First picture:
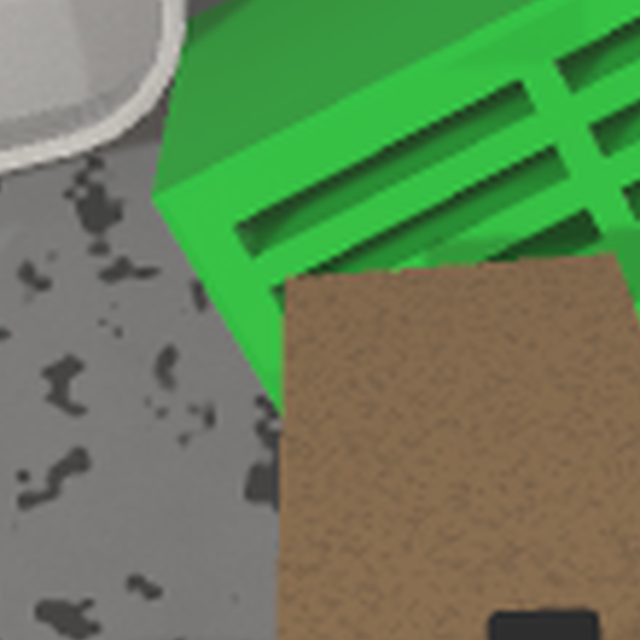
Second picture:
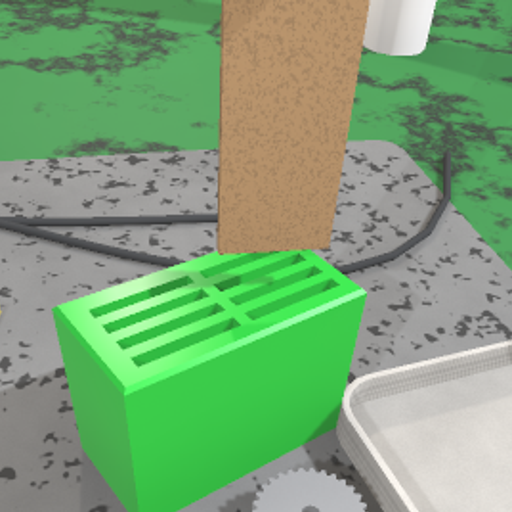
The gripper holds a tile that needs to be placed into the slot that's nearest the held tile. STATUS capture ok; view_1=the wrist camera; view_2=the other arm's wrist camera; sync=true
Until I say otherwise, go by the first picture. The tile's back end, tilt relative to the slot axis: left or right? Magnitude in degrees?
0 degrees
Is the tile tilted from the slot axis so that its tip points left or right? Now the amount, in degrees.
0 degrees
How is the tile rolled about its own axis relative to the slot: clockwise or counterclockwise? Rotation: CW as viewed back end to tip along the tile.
clockwise
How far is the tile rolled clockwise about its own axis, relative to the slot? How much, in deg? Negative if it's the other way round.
25
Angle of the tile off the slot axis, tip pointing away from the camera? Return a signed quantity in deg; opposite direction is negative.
0
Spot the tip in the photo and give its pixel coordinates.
(451, 280)
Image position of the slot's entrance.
(420, 232)
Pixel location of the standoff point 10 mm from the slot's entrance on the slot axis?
(426, 275)
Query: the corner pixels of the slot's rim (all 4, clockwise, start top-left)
(268, 289), (553, 142), (571, 176), (287, 322)
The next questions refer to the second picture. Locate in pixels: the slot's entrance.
(277, 284)
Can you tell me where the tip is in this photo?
(273, 248)
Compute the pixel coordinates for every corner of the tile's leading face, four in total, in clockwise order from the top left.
(216, 248), (325, 242), (328, 248), (218, 255)
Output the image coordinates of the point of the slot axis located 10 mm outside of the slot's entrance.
(280, 254)
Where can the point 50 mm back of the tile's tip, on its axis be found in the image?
(292, 44)
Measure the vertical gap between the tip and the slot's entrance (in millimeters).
12 mm
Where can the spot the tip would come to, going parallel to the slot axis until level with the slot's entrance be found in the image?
(269, 286)
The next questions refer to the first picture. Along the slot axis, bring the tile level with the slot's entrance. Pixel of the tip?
(442, 227)
